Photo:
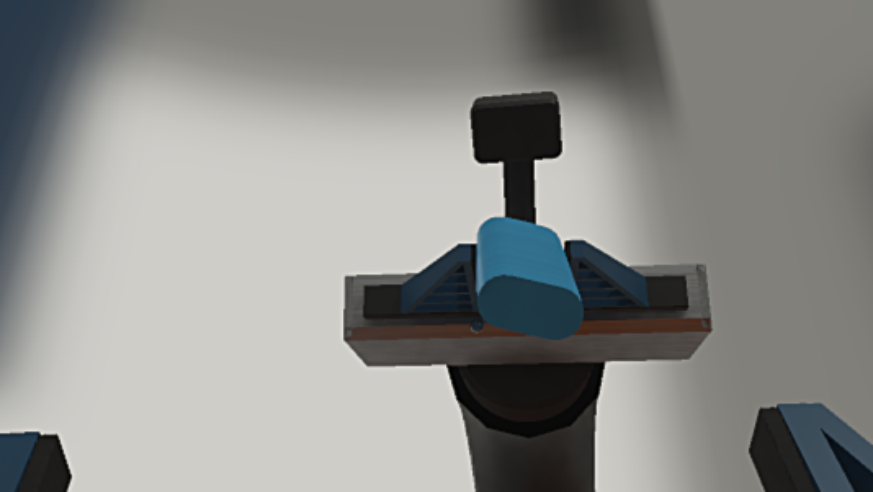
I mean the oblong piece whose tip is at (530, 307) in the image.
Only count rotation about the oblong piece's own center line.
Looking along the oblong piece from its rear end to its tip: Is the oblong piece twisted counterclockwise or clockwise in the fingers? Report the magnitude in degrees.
counterclockwise, 16°
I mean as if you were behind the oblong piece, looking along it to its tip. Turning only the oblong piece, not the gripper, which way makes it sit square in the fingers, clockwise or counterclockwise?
clockwise
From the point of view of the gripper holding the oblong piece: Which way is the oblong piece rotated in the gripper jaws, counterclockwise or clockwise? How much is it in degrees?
counterclockwise, 16°
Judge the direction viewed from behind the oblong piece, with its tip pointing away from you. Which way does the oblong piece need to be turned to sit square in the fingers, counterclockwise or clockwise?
clockwise
